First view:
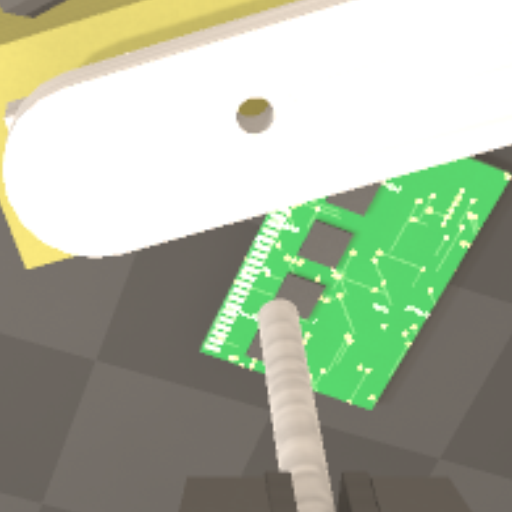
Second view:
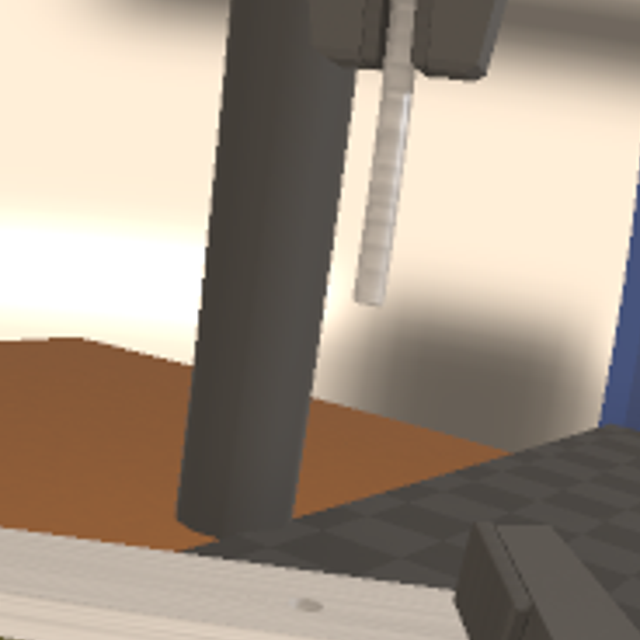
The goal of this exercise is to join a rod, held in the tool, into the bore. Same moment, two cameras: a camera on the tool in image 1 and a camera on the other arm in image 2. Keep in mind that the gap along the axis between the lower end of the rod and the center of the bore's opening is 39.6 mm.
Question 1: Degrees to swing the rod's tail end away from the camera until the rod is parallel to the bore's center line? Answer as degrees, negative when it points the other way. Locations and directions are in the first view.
-4
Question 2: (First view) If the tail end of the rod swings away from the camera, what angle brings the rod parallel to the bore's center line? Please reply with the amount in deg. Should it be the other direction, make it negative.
-4
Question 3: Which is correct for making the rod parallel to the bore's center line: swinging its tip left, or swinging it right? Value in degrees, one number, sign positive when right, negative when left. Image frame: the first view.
-1
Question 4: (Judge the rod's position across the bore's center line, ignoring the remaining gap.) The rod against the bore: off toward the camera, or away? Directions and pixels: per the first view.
away
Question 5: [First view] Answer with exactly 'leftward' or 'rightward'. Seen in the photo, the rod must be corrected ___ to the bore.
rightward
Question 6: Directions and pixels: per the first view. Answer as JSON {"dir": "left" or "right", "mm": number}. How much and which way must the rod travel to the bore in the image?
{"dir": "right", "mm": 2}
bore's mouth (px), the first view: (255, 115)
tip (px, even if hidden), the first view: (277, 313)
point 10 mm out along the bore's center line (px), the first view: (262, 145)
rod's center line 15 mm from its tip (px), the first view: (291, 400)
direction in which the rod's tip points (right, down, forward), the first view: [0.00, -0.62, 0.78]
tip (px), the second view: (367, 305)
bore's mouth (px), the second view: (305, 604)
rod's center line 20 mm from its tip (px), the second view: (389, 153)
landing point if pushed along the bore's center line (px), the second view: (322, 590)
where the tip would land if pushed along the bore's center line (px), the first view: (247, 167)
